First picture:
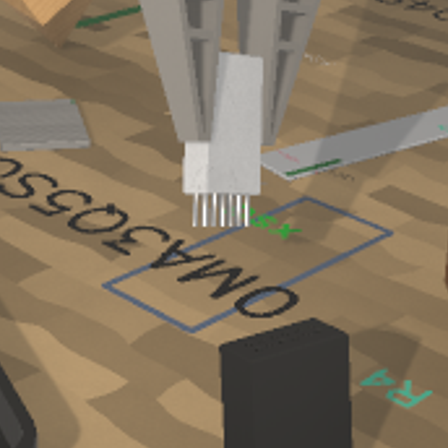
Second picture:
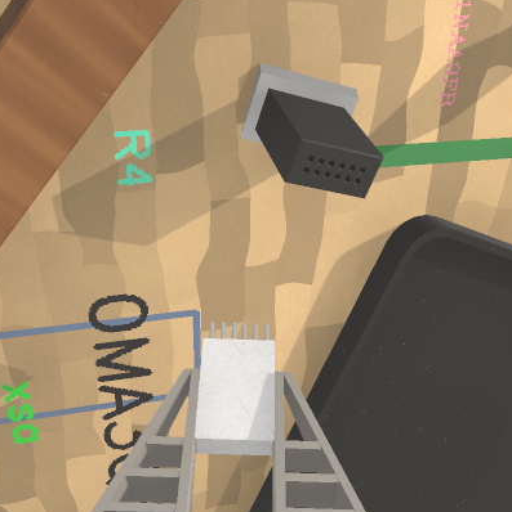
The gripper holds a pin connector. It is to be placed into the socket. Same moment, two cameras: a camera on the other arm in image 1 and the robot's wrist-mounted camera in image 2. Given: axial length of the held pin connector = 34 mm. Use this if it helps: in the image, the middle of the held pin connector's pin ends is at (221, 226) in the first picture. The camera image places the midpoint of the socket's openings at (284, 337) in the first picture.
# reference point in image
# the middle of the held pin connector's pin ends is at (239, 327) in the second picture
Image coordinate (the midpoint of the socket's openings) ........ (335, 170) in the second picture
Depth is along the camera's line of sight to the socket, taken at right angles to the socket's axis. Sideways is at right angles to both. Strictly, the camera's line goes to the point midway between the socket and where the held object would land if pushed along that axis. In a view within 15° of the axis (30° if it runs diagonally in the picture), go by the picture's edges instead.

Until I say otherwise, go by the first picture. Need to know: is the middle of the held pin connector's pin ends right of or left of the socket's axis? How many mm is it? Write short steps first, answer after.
Tip at (221, 226), socket at (284, 337)
Gap along the axis ≈ 8.4 mm
Pushed straight in, it lands at (223, 266)
Its miss has a component of 56.8 px left
Scale that way ≈ 5.4 px/mm
Offset = 56.8 / 5.4 = 10.5 mm
Final answer: 10.5 mm left
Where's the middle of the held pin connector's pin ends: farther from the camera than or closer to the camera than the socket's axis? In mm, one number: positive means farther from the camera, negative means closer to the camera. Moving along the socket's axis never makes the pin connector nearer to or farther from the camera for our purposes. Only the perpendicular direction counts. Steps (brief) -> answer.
The first picture: tip at (221, 226), socket at (284, 337)
The second picture: tip at (239, 327), socket at (335, 170)
Let g be the gap along the axis, d the offset away from the first picture's camera, and s the offset to the right in the first picture
s ≈ -10.5 mm
In the first picture it looks 22.1 mm out along the axis: 0.93 g + 0.37 d + 0.01 s = 22.1
In the second picture it looks -38.0 mm across the axis (right is positive): -1.0 d - 0.07 s = -38.0
Solving: g = 8.5 mm, d = 38.7 mm
Final answer: 38.7
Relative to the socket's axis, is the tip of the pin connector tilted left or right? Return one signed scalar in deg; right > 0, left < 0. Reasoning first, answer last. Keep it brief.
Tip at (221, 226)
30 mm back along its center line: (225, 74)
If it were straight, that would be at (213, 77)
The difference has a component of 10.7 px right
At about 5.1 px/mm, that's 10.7 / 5.1 = 2.1 mm
Its tail end leans asin(2.1 / 30) = 4° that way, so its tip points left
Final answer: -4
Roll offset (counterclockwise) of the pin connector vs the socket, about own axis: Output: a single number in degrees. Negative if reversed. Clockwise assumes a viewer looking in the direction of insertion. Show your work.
Across its tip, its midline runs from (214, 225) to (228, 226)
Matched to the socket, that would run from (216, 225) to (226, 226)
So it's rolled about 18° counterclockwise
Final answer: 18
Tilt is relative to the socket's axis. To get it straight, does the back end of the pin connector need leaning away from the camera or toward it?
Toward the camera
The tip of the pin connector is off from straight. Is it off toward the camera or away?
toward
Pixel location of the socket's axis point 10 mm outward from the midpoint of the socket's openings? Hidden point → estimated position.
(281, 282)
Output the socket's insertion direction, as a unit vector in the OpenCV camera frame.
[0.05, 0.98, 0.20]
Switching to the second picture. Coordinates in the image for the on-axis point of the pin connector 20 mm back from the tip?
(236, 393)
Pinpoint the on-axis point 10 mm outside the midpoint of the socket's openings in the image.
(350, 193)
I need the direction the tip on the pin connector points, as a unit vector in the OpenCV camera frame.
[0.03, -0.79, 0.61]
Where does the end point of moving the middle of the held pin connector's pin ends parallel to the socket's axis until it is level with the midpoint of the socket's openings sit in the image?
(231, 306)
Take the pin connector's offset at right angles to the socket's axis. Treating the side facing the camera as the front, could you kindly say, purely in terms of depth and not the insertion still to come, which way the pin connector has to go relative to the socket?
Toward the front
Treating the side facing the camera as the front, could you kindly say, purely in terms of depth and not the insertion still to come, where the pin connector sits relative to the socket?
Behind it
